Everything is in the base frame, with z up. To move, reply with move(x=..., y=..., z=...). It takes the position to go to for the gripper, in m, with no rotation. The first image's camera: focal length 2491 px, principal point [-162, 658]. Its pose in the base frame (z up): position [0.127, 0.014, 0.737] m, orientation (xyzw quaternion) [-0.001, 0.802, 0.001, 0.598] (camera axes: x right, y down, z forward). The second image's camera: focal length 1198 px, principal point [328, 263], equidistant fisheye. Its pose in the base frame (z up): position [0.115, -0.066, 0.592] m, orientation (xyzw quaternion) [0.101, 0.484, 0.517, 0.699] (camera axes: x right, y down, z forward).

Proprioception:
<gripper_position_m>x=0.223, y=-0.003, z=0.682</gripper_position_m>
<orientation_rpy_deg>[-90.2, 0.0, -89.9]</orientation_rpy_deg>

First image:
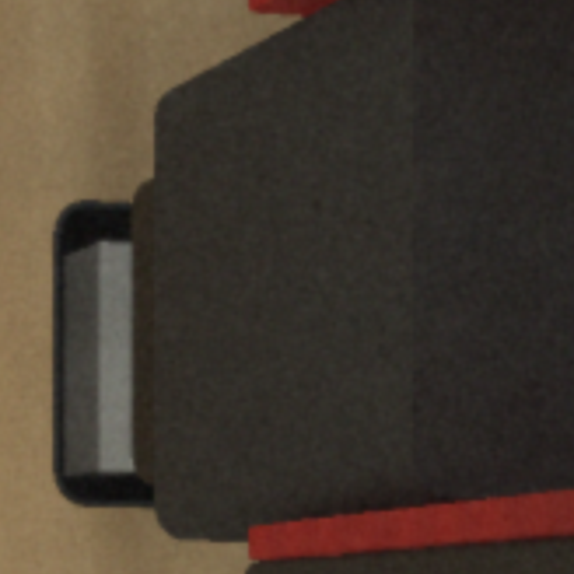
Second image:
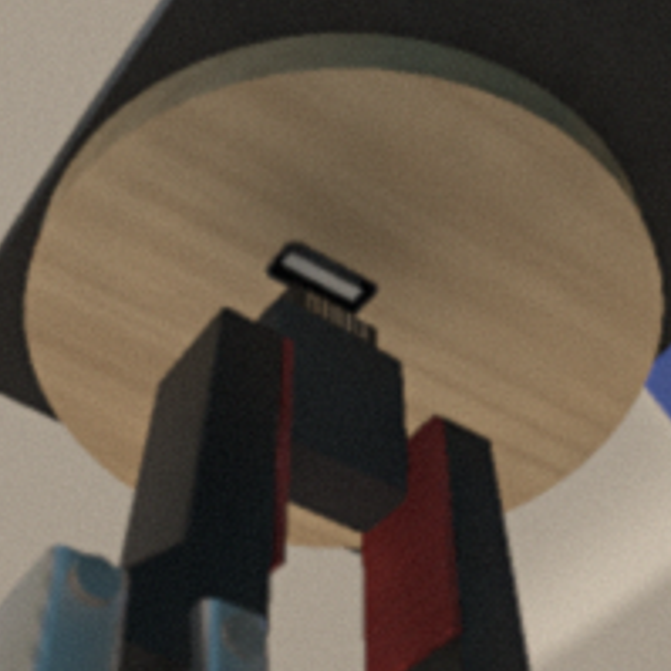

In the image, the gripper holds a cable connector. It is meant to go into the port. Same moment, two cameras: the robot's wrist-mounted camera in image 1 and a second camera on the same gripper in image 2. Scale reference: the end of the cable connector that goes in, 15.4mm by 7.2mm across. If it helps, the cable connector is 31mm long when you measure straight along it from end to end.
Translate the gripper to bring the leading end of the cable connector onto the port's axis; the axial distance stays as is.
move(x=0.223, y=-0.003, z=0.682)

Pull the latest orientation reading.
[-90.2, 0.0, -89.9]

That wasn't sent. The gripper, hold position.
move(x=0.223, y=-0.003, z=0.682)
